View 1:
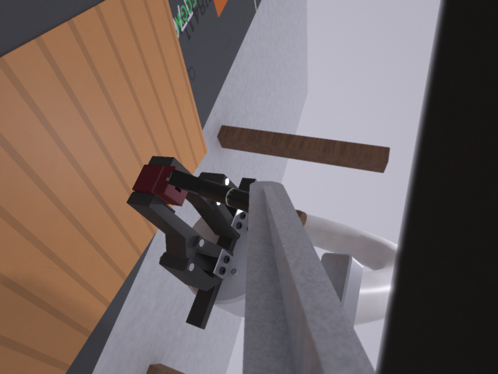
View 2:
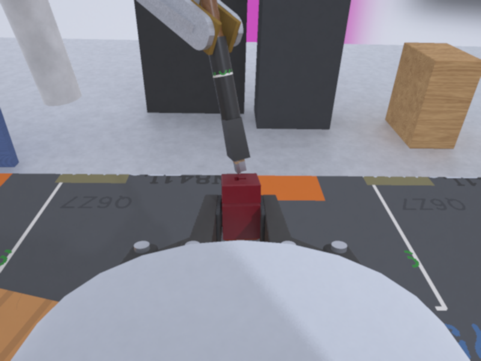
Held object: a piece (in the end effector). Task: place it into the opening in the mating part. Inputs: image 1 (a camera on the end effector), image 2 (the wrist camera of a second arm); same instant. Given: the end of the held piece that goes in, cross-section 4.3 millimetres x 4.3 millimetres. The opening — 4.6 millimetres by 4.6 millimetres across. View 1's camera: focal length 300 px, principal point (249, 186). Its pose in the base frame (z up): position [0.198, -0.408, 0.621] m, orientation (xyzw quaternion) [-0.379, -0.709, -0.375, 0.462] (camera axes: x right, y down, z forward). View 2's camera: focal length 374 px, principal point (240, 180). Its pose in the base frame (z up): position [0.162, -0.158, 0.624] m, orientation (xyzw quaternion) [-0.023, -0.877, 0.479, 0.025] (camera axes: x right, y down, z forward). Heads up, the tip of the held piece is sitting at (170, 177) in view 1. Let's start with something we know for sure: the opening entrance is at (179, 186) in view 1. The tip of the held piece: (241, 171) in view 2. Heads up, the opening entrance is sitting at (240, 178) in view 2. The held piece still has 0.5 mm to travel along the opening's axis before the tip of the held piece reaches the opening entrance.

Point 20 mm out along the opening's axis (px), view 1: (211, 190)
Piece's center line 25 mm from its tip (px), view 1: (207, 189)
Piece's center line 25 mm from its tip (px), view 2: (229, 111)
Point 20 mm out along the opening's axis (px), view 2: (240, 128)
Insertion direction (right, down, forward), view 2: [0.00, 0.95, 0.32]
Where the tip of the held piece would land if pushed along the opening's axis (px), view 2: (241, 172)
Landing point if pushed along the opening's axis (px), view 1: (169, 177)
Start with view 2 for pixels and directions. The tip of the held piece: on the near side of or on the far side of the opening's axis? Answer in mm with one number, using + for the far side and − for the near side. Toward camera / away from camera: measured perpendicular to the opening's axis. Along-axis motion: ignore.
8
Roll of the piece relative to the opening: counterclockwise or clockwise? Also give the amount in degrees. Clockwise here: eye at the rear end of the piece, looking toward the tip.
Can't tell exactly from this view: somewhere between 15° clockwise and 20° counterclockwise. I'd look again from closer, or from another side.
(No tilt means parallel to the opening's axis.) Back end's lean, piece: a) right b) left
b
